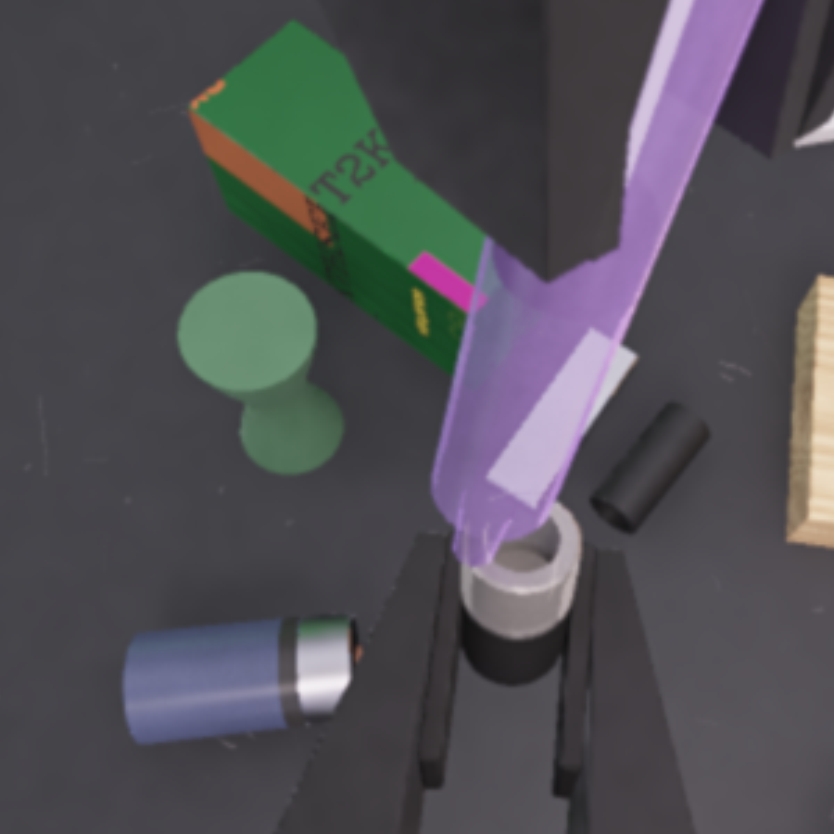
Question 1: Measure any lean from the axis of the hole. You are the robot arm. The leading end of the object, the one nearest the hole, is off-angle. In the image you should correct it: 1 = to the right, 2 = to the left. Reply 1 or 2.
1
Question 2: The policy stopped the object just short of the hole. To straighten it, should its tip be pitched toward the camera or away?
Its tip should be pitched toward the camera.
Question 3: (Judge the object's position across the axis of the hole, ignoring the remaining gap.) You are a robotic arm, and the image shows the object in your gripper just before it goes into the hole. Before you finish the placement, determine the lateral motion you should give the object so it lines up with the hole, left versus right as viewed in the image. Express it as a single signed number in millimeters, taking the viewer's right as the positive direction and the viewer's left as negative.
+5 mm
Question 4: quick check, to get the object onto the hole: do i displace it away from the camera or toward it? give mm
away from the camera, 2 mm
